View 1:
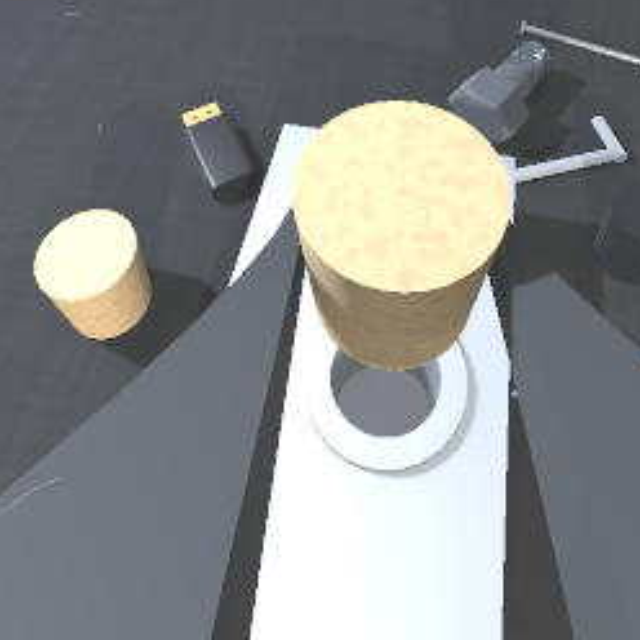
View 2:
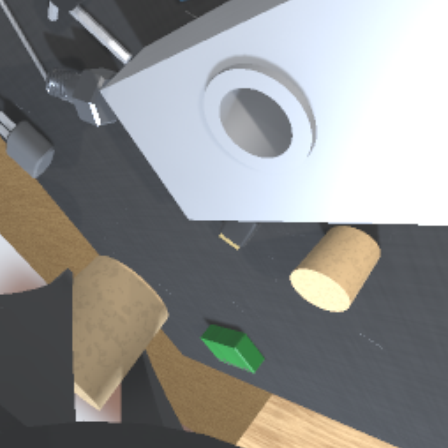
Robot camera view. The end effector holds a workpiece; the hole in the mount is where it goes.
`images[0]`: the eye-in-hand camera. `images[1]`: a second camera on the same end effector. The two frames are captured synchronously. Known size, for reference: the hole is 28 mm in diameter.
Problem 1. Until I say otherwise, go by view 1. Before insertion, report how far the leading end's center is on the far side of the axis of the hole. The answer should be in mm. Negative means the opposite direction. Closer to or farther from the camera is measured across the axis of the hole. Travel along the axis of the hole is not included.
-14.0

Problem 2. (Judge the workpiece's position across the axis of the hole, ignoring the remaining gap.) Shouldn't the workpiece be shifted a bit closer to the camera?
No

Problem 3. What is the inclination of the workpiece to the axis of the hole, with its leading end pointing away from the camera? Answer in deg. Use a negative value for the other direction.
1
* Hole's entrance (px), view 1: (385, 375)
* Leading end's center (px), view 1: (392, 287)
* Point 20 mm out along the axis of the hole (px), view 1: (387, 342)
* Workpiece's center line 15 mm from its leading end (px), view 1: (396, 241)
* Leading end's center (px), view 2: (130, 289)
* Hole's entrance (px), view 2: (254, 124)
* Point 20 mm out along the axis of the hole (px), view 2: (219, 163)
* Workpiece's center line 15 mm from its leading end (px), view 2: (94, 329)
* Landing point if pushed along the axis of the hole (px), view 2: (285, 112)
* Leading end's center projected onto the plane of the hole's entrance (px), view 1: (384, 438)
